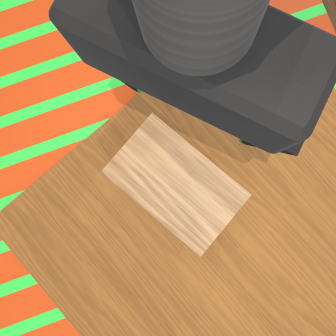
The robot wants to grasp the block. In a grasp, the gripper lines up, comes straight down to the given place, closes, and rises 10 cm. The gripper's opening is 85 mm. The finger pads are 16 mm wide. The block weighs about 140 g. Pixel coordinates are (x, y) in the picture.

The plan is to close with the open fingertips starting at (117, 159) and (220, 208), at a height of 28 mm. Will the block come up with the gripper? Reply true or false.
false
